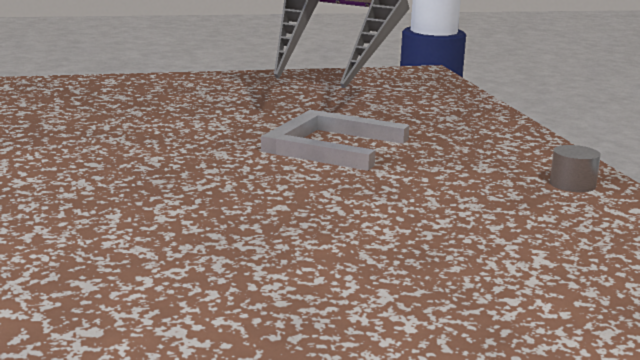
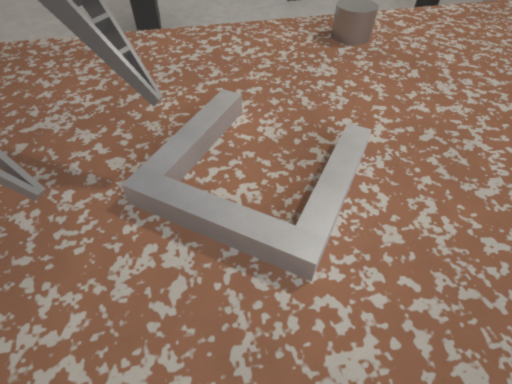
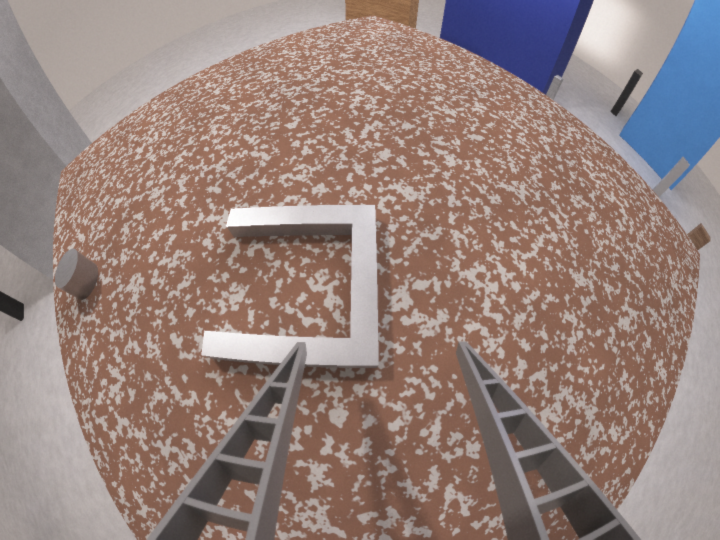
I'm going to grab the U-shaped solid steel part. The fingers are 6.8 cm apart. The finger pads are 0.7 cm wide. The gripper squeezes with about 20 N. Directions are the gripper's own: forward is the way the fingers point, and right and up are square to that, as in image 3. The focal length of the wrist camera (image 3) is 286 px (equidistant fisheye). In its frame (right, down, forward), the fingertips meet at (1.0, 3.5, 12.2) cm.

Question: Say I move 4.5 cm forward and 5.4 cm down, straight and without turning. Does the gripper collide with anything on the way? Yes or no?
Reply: Yes

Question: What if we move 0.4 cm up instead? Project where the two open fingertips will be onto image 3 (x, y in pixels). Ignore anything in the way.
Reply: (305, 341) and (458, 341)

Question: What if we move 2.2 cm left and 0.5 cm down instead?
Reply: (262, 353) and (409, 357)

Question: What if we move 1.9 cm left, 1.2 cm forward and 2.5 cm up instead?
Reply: (263, 284) and (418, 286)
